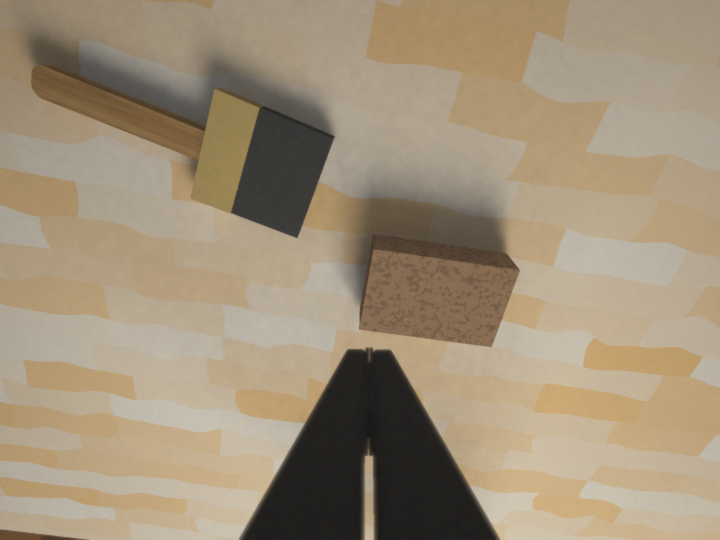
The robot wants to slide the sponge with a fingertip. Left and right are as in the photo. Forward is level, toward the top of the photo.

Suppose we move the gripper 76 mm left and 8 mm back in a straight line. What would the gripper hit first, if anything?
Nothing
